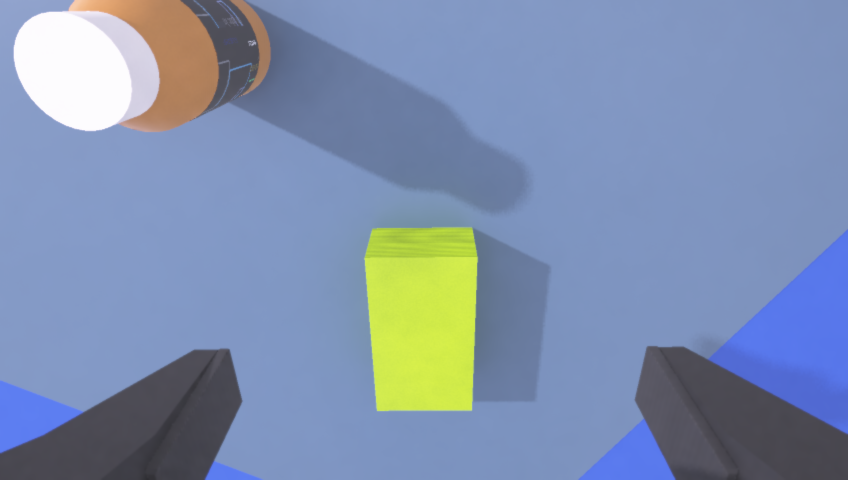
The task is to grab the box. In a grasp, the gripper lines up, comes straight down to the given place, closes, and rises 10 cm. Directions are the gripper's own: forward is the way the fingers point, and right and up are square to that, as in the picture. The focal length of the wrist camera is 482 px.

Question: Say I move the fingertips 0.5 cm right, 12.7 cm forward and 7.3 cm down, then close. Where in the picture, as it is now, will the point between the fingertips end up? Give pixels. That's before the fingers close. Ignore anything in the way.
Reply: (444, 312)

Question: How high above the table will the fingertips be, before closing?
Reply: 1.2 cm

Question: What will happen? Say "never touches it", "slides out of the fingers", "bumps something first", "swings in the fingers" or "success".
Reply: success

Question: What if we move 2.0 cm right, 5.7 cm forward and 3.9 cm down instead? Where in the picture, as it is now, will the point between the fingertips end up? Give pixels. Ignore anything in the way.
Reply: (494, 346)

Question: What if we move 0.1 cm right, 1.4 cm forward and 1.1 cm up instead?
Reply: (440, 293)

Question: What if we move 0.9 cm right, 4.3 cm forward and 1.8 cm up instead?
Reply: (467, 211)

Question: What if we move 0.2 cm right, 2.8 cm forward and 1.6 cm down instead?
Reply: (443, 347)

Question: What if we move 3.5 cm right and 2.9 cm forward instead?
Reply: (571, 296)

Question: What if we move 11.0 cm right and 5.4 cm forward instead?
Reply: (799, 248)
